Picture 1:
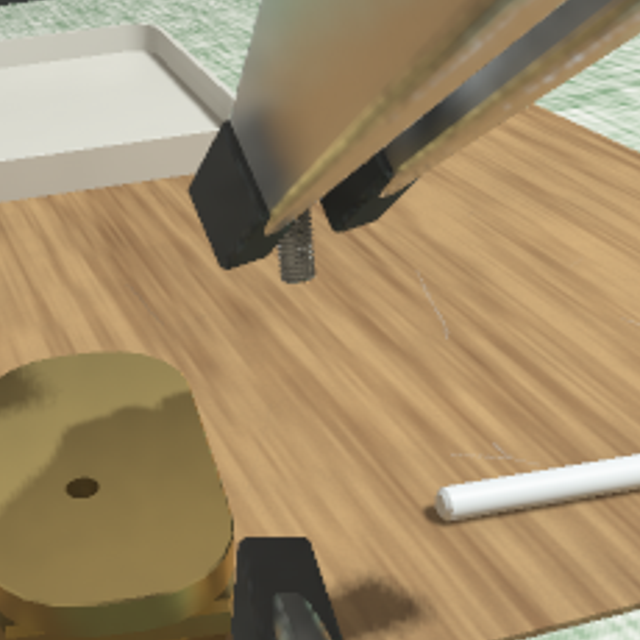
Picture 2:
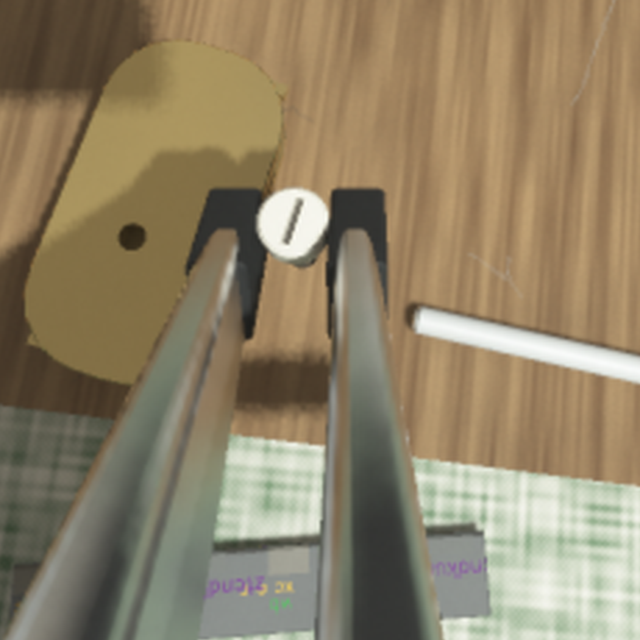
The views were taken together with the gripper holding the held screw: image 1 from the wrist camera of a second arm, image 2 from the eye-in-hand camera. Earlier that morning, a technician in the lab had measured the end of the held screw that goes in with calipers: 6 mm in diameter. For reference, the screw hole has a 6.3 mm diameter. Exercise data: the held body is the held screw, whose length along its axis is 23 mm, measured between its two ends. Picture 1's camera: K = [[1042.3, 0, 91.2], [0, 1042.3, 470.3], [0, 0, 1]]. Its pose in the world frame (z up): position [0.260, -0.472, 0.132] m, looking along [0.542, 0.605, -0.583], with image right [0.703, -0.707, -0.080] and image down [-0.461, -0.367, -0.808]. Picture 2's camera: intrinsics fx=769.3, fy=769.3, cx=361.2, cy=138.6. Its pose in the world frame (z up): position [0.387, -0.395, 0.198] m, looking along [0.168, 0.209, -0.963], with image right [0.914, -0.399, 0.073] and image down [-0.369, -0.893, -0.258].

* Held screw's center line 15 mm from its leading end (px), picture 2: [296, 233]
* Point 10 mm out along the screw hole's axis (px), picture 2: [122, 230]
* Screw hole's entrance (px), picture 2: [132, 237]

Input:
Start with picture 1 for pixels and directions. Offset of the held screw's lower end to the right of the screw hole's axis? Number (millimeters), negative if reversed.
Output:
38.5

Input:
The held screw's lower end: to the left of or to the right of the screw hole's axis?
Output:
Right

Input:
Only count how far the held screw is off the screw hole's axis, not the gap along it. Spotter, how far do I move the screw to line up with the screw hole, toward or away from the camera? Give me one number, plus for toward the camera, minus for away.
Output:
+9.6 mm
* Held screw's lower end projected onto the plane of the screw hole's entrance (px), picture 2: [303, 271]
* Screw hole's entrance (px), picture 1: [82, 487]
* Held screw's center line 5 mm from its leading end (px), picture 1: [295, 248]
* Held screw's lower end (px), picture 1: [298, 277]
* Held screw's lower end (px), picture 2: [303, 253]
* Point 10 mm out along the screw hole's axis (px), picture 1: [77, 442]
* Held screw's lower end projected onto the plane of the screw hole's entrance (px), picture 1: [291, 450]

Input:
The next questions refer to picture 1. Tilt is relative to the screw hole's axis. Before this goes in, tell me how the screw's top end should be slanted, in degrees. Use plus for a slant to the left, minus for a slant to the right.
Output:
-6°

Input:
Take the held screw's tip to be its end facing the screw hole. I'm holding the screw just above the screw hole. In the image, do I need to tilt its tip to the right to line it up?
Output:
No

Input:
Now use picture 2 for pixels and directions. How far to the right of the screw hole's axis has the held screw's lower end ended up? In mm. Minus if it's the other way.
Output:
39.0
